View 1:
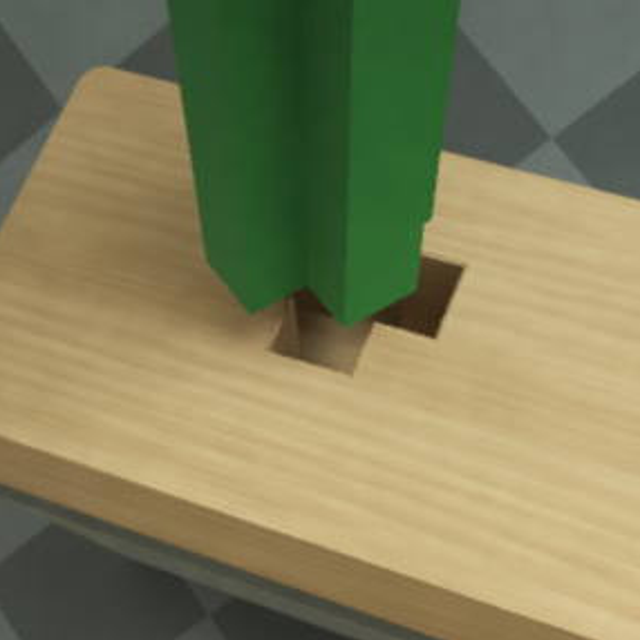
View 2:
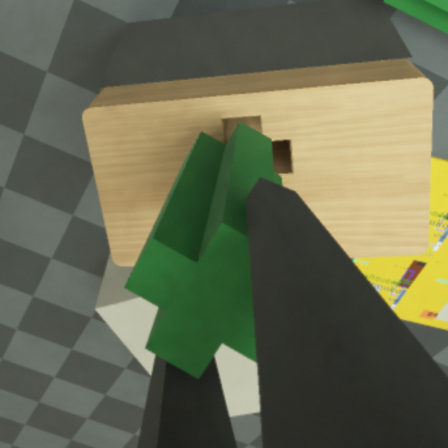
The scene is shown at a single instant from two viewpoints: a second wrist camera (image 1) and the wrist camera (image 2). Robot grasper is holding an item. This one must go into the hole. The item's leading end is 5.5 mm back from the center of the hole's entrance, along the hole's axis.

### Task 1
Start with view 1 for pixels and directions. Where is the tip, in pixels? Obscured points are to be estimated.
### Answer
[319, 240]
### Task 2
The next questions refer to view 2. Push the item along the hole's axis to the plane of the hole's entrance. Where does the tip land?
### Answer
[233, 161]
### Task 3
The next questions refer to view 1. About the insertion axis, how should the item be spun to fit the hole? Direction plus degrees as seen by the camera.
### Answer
CCW 35°
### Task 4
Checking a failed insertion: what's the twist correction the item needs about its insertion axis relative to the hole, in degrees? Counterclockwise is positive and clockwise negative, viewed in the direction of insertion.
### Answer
35°
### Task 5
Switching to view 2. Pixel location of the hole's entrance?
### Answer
[245, 160]
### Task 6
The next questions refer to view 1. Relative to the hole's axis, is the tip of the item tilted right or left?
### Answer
left
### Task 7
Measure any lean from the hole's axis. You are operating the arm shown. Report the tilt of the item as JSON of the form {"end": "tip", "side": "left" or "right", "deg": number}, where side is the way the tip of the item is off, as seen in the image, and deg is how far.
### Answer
{"end": "tip", "side": "left", "deg": 4}
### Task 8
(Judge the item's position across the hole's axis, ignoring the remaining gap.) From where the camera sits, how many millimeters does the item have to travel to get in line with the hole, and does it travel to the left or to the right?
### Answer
4.0 mm, to the right
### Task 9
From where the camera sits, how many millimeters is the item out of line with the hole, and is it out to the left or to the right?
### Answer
4.0 mm, to the left
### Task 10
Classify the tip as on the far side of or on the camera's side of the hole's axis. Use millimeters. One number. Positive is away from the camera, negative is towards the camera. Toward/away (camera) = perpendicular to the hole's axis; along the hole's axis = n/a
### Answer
1.7
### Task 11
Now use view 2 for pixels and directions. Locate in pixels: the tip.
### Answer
[232, 168]
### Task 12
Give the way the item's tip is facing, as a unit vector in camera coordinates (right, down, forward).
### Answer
[0.15, -0.23, 0.96]
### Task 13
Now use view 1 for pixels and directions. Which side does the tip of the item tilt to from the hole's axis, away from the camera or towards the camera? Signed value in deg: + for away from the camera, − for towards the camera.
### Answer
-8
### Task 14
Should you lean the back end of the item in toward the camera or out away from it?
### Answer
toward
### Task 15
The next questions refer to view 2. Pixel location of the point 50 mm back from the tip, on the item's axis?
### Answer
[223, 224]
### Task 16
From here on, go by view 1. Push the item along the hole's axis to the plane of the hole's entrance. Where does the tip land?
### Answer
[321, 265]
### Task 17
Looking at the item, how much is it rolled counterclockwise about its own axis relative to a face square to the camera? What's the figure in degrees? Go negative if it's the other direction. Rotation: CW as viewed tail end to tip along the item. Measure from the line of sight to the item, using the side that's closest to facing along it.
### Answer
33
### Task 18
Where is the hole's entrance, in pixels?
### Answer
[348, 271]
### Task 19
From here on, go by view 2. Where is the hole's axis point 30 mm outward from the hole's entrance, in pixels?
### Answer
[243, 201]
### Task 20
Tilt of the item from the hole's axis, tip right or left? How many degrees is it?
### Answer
right, 1°
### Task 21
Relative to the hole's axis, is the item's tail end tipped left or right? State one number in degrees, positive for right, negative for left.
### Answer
-1
